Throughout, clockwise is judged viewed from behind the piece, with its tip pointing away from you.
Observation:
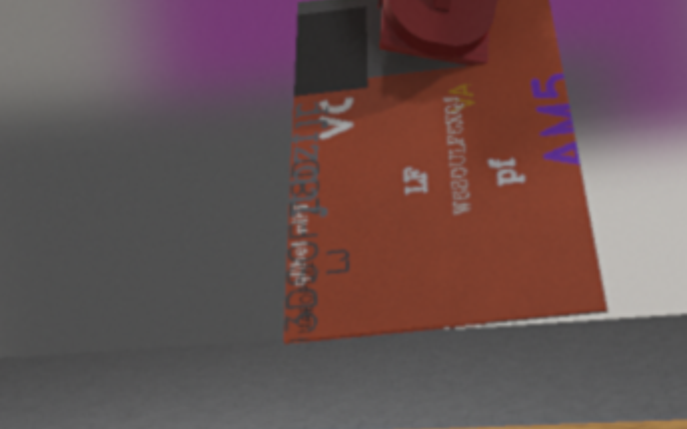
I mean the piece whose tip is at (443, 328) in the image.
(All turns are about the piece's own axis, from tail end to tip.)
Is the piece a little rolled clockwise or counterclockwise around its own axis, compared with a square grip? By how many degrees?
clockwise, 19°
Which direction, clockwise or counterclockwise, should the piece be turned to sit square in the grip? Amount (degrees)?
counterclockwise, 19°
